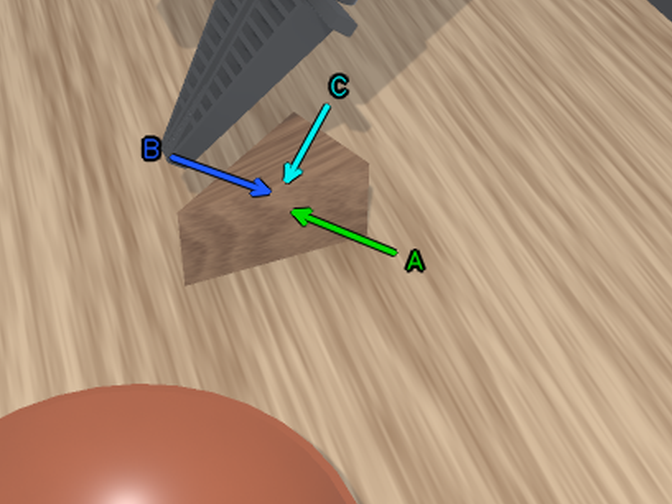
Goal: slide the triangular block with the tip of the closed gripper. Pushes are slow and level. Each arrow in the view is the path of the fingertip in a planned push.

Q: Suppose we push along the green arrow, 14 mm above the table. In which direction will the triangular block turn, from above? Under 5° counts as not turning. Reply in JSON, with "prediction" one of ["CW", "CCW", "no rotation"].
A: {"prediction": "CCW"}
